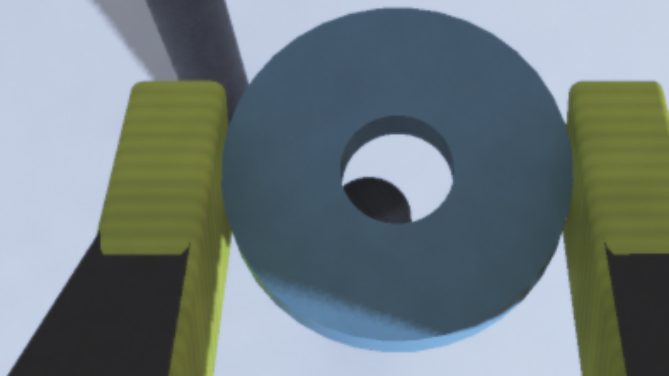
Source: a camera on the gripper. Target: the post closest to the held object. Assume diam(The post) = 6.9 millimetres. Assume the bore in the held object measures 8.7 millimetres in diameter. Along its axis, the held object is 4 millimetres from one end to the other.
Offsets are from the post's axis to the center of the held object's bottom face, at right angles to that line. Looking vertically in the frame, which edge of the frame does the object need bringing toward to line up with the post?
The bottom edge
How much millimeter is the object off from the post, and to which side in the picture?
2.3 mm to the right
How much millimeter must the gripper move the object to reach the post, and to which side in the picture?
2.3 mm to the left
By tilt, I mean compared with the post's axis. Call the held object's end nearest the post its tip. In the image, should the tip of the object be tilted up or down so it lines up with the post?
up
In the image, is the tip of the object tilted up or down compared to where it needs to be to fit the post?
down
